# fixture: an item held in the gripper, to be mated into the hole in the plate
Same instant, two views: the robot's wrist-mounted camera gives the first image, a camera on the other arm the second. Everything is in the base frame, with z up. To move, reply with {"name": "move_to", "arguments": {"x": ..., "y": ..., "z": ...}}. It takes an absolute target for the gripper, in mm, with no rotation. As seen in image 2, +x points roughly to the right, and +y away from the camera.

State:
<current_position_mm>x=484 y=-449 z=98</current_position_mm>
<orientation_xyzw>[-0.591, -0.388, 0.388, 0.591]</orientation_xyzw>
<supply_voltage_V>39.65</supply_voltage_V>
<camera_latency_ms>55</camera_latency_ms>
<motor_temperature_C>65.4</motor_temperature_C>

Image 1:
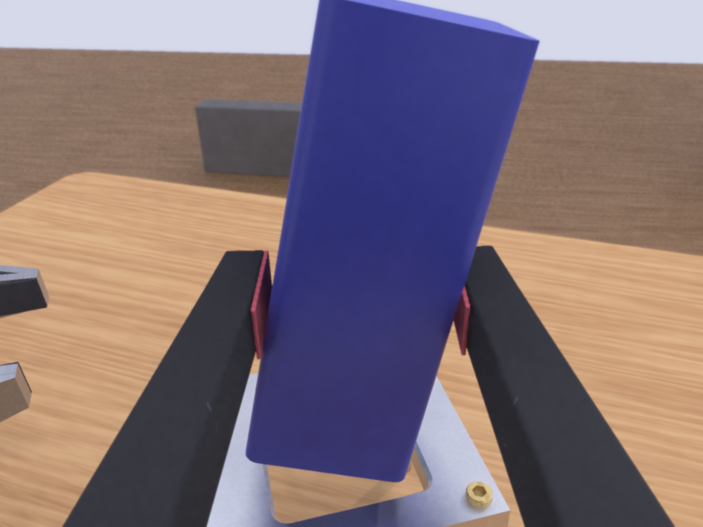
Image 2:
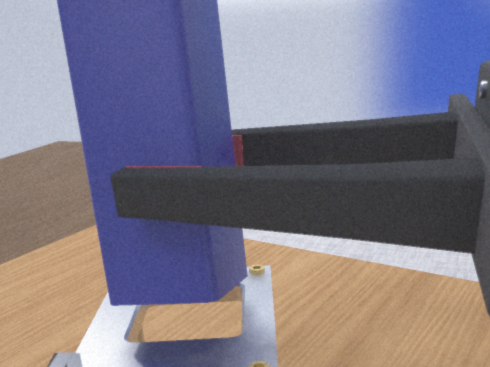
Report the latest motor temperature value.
65.4 C
